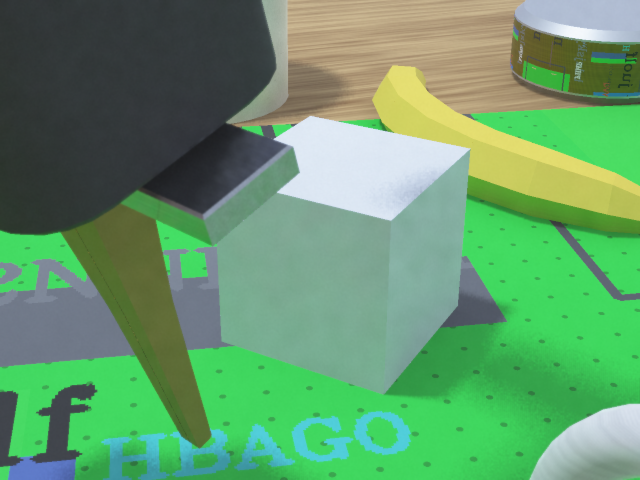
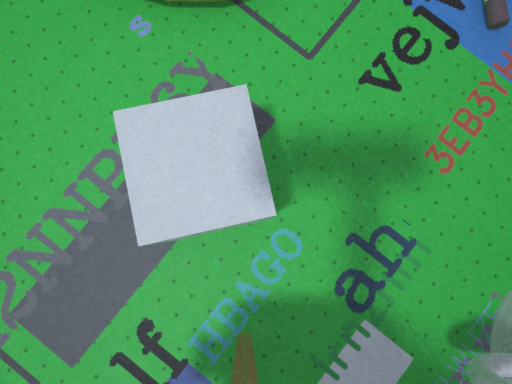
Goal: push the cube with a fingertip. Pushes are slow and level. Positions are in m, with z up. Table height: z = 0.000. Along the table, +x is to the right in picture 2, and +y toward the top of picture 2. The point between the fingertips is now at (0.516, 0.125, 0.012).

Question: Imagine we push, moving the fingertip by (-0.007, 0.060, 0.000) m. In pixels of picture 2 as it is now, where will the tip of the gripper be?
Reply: (230, 210)

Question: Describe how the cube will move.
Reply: It slides, and turns counterclockwise by about 5° (seen from above).

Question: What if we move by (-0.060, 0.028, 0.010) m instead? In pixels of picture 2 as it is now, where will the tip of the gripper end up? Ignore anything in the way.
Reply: (111, 280)
